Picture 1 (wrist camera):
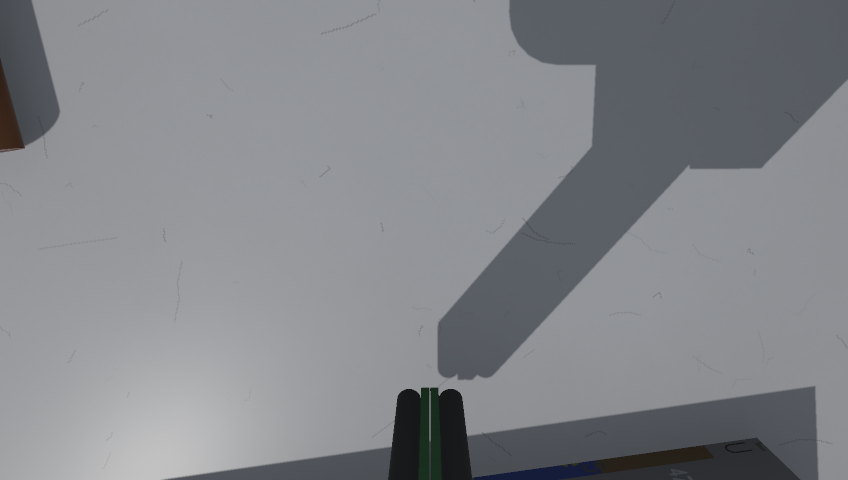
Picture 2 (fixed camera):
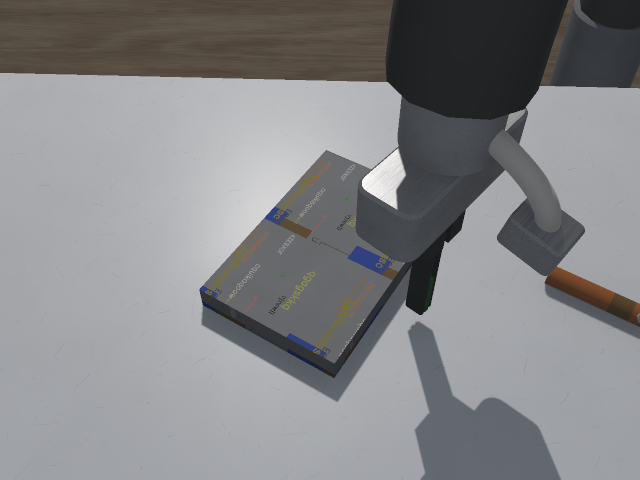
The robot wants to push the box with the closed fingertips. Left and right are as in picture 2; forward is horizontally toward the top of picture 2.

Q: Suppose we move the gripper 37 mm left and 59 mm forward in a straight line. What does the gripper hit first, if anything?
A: The box
